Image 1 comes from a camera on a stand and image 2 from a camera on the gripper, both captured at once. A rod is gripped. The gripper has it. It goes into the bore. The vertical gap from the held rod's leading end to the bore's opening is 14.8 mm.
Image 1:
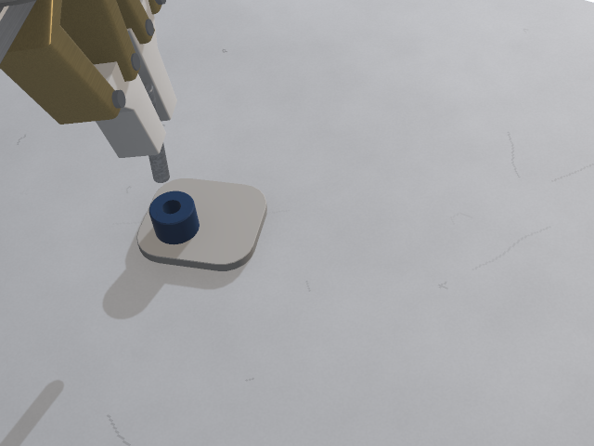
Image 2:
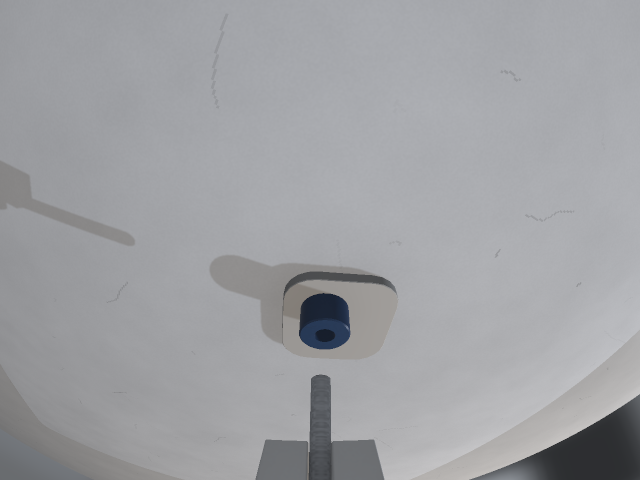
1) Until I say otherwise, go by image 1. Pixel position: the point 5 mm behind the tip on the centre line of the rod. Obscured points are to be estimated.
[159, 166]
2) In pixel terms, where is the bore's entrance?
[171, 206]
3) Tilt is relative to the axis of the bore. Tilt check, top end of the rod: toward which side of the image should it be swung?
Left
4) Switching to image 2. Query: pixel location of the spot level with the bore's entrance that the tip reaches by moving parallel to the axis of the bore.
[321, 335]
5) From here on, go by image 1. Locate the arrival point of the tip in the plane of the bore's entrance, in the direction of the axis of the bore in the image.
[170, 209]
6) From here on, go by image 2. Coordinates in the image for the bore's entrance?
[324, 335]
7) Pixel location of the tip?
[320, 378]
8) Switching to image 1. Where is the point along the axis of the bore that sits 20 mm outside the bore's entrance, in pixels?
[159, 163]
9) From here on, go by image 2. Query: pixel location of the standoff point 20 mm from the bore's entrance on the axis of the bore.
[325, 395]
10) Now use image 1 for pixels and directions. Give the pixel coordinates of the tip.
[161, 177]
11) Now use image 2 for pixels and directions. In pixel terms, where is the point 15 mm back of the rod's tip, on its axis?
[320, 430]
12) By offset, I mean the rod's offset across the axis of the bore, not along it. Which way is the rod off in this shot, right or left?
It's off to the left.
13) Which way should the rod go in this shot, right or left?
It should go right.
